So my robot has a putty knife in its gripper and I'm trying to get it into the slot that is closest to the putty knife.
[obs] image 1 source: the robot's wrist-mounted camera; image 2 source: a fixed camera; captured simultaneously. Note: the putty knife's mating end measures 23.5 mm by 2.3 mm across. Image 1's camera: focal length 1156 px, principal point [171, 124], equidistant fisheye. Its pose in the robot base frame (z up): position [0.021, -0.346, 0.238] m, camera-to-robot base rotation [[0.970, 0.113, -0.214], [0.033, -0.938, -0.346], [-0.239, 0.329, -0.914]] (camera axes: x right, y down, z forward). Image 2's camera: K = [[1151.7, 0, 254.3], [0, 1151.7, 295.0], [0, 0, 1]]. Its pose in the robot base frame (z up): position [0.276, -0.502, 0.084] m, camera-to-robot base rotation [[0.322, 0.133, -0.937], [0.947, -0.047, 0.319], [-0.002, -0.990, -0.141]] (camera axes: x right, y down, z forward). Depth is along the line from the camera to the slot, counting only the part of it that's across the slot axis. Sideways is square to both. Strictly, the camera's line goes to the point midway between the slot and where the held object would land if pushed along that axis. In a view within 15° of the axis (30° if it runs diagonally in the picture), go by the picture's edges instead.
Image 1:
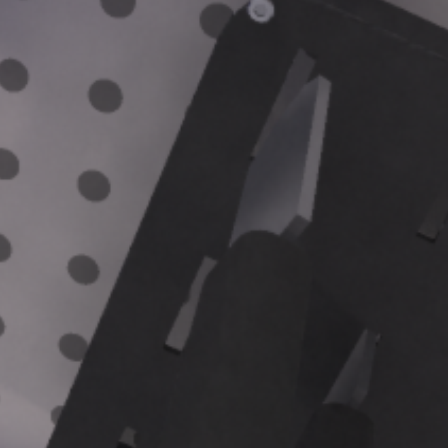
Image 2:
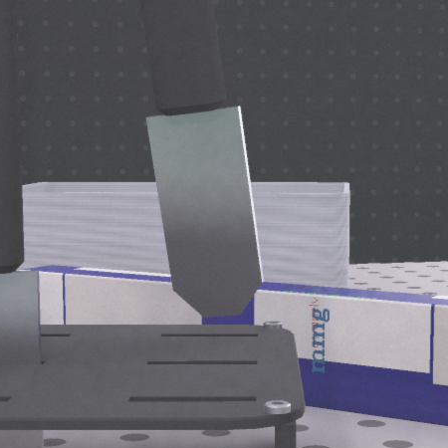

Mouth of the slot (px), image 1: [282, 109]
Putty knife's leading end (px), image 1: [293, 105]
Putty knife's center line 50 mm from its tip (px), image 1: [261, 261]
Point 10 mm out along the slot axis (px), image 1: [274, 126]
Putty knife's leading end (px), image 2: [222, 315]
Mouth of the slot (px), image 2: [209, 335]
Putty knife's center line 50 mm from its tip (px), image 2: [194, 121]
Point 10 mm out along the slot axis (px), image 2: [208, 296]
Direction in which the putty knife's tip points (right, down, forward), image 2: [0.13, 0.96, 0.24]
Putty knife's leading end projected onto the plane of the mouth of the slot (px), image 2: [222, 336]
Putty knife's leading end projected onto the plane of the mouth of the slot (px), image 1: [297, 96]
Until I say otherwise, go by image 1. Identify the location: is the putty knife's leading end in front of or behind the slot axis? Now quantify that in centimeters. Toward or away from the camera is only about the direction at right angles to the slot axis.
In front, 0.4 cm
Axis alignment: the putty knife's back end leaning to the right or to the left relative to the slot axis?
Right
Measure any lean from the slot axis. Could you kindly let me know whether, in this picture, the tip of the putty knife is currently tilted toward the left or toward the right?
The tip is tilted toward the left.
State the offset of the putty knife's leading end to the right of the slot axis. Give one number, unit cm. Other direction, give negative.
0.1
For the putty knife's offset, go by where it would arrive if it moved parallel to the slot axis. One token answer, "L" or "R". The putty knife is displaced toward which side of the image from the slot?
R
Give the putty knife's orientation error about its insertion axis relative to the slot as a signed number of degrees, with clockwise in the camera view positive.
11.4°
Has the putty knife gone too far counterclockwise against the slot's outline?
No
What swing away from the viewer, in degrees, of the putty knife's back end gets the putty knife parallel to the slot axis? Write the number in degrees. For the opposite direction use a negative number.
-7.5
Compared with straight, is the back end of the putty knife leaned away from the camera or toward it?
Away from the camera
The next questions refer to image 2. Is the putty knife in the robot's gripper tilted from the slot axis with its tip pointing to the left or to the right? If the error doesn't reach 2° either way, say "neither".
Right
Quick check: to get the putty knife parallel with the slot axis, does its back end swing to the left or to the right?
Right
